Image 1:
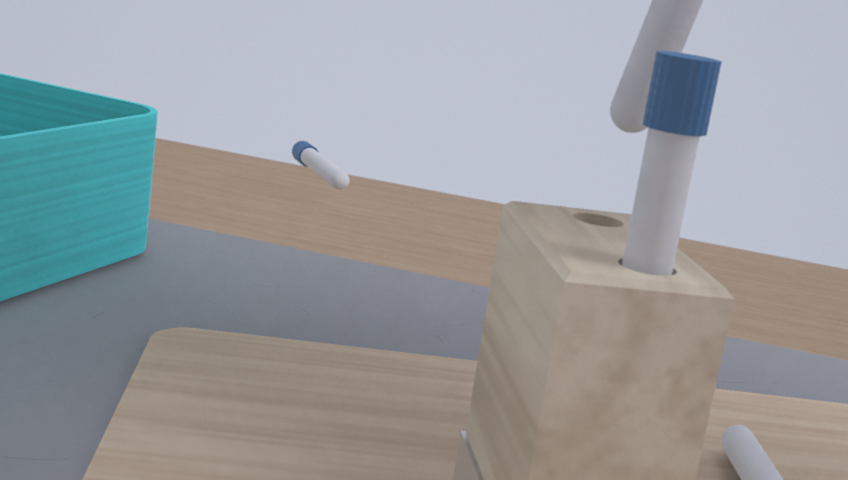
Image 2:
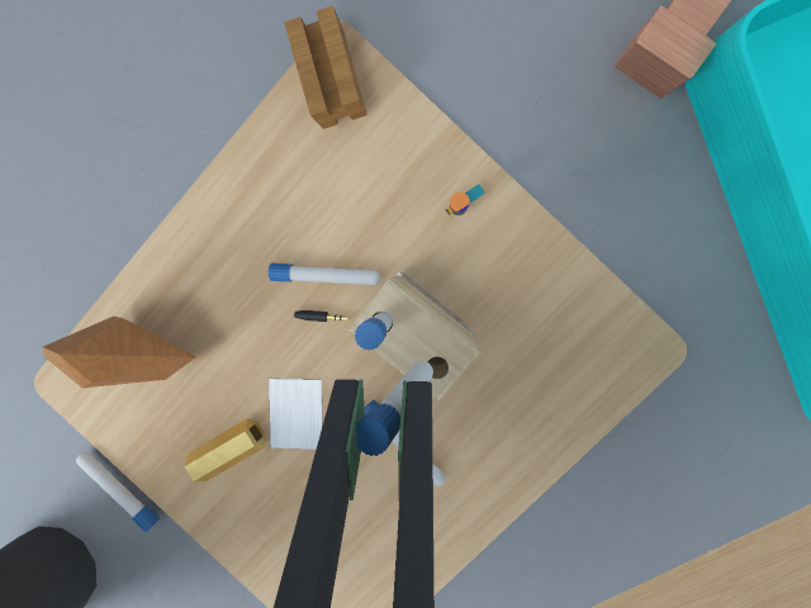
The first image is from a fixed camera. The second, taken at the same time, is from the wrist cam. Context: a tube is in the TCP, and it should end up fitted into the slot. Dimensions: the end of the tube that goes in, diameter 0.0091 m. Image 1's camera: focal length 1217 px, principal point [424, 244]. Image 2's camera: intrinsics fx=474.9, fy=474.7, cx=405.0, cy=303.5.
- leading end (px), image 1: [624, 130]
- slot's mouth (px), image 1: [598, 219]
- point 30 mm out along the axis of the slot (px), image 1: [624, 77]
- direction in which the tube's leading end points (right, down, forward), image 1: [-0.32, 0.89, 0.32]
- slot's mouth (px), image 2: [437, 367]
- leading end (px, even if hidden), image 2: [424, 368]
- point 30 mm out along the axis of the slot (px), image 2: [436, 384]
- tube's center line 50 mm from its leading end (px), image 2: [390, 413]
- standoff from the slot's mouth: 20 mm
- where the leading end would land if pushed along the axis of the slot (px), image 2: [426, 358]
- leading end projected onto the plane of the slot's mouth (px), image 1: [606, 228]

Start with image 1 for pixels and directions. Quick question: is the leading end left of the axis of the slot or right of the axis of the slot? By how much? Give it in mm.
right, 2 mm

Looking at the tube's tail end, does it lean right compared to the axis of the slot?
yes

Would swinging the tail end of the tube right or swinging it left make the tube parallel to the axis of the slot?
left

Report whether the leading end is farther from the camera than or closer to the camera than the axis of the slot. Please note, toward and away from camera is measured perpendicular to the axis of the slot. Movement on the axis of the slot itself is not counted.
closer

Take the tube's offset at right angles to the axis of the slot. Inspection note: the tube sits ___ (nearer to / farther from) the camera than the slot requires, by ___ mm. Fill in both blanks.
Nearer to, 6 mm

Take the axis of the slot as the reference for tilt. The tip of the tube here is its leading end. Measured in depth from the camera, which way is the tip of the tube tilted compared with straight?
Away from the camera

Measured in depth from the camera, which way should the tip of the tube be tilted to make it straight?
Toward the camera
